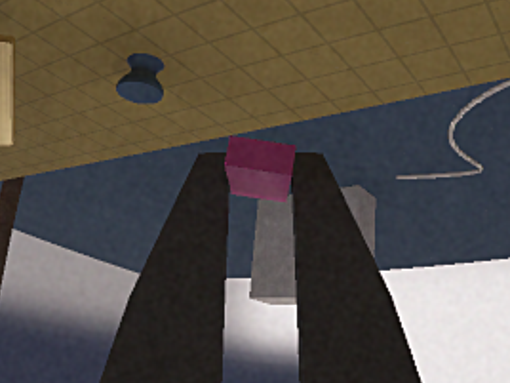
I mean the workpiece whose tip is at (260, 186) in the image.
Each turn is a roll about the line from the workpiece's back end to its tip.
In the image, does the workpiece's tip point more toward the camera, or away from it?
Away
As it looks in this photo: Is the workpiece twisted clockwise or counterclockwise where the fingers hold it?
Clockwise
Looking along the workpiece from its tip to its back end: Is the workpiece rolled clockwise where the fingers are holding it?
No
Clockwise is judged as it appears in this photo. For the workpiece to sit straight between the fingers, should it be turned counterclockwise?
Yes
